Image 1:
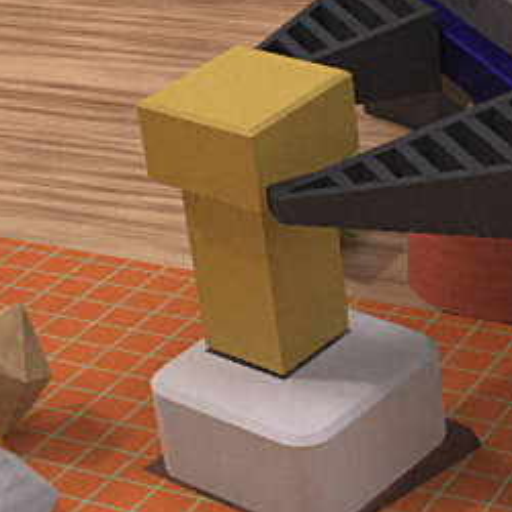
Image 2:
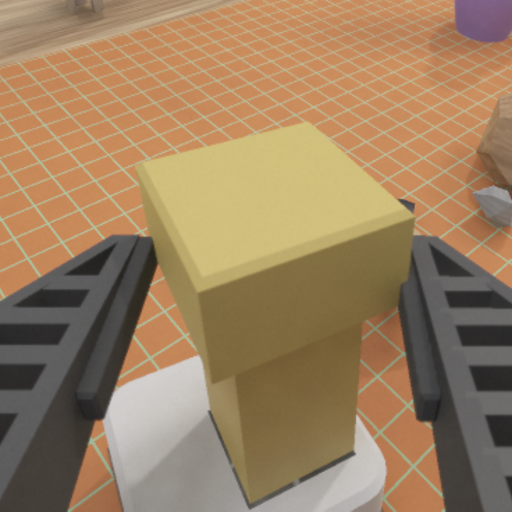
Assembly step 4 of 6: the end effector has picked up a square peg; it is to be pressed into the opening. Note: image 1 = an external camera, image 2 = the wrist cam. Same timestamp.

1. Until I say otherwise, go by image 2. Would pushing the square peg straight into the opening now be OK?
Yes. It's lined up and straight, so slide it straight in.

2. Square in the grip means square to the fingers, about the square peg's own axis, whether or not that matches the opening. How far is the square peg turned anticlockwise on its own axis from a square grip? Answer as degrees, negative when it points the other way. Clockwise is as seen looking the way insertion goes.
28
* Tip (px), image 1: (277, 337)
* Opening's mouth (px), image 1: (278, 340)
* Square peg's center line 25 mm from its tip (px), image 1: (262, 230)
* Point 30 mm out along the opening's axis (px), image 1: (259, 210)
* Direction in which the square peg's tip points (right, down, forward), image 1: [0.16, 0.85, 0.49]
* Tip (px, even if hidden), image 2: (279, 429)
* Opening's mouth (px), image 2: (279, 431)
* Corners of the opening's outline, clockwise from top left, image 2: (207, 410), (303, 369), (356, 454), (248, 510)
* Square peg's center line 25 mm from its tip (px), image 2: (274, 341)
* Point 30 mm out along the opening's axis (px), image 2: (275, 322)
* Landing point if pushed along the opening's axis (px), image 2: (279, 431)
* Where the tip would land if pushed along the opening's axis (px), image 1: (278, 340)
